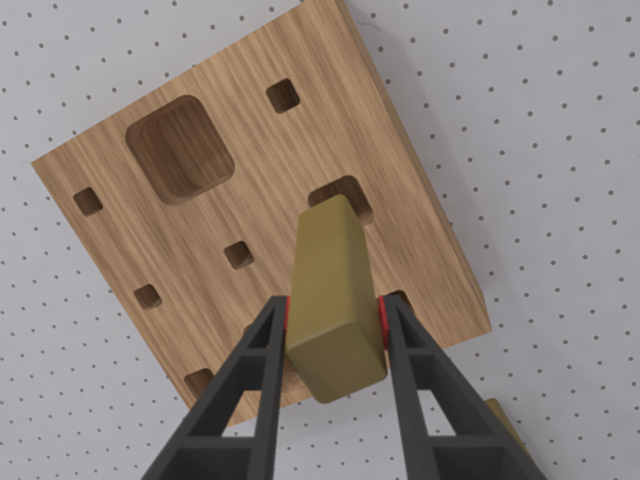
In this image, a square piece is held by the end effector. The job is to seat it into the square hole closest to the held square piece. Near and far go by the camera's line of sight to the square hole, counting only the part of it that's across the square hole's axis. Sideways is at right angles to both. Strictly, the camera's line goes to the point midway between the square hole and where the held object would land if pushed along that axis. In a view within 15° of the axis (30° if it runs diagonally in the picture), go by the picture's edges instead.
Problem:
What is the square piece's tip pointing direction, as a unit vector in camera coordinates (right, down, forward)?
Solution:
[0.00, -0.41, 0.91]
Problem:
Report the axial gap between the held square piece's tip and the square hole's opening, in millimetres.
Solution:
21.6
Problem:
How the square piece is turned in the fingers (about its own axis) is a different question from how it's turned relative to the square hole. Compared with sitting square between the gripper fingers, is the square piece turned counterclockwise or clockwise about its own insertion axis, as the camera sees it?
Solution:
Counterclockwise
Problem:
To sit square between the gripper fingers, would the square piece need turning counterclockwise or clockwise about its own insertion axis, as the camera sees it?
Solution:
Clockwise
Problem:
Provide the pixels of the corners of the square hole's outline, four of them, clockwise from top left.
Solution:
(304, 195), (353, 172), (378, 221), (329, 242)
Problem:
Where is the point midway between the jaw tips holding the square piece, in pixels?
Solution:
(334, 305)
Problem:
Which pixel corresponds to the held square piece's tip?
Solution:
(331, 225)
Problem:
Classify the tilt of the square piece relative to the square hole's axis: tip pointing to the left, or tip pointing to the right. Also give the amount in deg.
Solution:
10° left
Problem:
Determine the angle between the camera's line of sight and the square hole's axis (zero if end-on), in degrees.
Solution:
18
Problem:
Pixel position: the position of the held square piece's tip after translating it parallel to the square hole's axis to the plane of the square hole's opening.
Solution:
(339, 209)
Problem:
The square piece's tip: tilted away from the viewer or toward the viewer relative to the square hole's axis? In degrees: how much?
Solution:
1° toward
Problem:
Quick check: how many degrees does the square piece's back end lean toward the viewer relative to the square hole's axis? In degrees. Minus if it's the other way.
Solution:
-1
